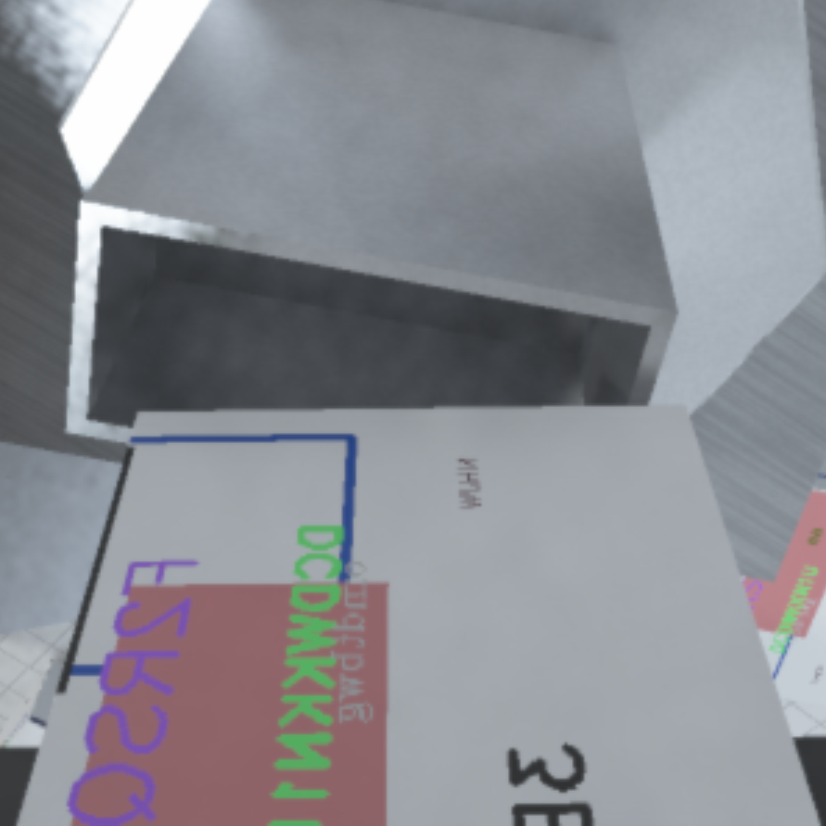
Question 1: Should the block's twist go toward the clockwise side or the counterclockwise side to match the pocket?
clockwise
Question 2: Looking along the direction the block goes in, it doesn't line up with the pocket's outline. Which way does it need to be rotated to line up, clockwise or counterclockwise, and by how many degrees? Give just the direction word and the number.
clockwise 10.5
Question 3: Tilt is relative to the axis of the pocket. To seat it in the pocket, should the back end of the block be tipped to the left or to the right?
left
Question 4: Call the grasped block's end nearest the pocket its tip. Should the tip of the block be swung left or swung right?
It should be swung right.
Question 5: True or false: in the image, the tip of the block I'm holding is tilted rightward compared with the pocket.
False
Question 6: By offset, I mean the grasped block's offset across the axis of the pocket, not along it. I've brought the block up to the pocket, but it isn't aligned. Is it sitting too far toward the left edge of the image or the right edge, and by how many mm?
The right edge, 5.7 mm
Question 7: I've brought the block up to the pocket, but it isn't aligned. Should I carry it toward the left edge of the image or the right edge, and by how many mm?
The left edge, 5.7 mm
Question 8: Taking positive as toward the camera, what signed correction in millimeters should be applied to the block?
+8.9 mm
